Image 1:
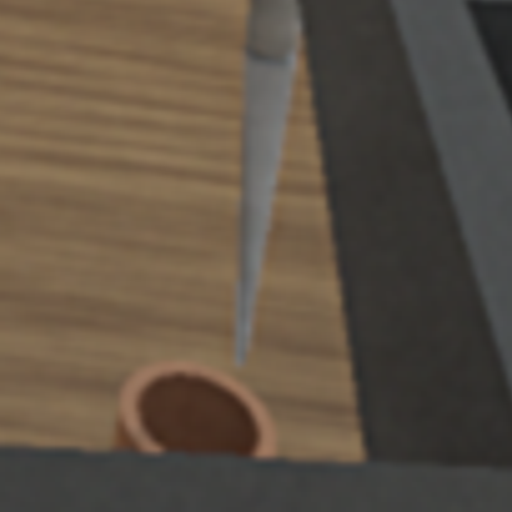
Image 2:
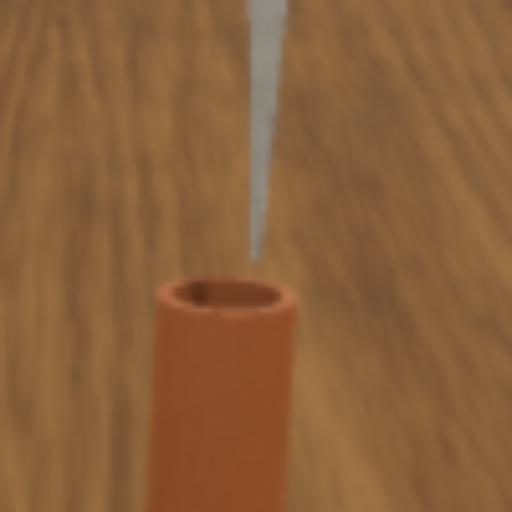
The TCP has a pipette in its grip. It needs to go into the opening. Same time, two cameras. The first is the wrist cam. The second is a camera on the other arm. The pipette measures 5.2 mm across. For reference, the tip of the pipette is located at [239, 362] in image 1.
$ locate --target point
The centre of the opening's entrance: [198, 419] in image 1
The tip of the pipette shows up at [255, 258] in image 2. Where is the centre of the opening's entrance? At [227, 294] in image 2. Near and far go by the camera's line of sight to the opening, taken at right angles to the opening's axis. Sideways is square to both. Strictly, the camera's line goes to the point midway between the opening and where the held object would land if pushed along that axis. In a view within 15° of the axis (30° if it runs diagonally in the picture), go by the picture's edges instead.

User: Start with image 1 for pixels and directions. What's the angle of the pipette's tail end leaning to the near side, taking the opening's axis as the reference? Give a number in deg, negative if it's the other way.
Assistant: 2

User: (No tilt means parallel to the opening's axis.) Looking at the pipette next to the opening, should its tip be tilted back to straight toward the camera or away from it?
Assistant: Its tip should be tilted back toward the camera.

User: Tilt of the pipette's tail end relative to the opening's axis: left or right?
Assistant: left

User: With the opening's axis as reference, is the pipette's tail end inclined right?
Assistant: no

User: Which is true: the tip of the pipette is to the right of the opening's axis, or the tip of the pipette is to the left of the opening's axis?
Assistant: right

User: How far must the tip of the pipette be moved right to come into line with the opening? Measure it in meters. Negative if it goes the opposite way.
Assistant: -0.0030

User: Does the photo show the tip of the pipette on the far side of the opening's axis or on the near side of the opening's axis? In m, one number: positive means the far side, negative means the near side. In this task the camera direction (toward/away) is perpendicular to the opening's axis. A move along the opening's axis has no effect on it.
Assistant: 0.0040

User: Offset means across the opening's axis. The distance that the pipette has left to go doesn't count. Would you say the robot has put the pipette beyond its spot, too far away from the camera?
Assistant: Yes

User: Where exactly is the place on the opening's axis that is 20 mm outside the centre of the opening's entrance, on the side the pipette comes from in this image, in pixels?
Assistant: [230, 261]

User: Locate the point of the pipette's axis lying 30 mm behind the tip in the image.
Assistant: [263, 119]

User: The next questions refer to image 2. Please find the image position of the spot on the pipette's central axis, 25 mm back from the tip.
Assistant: [265, 41]

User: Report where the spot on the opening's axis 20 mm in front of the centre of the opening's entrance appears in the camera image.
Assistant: [236, 125]

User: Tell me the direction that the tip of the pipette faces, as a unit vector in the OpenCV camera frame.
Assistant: [-0.04, 1.00, -0.06]

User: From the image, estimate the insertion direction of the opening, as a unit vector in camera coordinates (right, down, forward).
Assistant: [-0.06, 1.00, 0.04]

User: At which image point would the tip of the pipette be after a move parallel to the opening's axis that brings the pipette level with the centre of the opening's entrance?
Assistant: [252, 304]

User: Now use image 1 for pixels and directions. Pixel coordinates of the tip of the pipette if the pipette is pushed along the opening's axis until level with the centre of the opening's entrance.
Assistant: [231, 403]
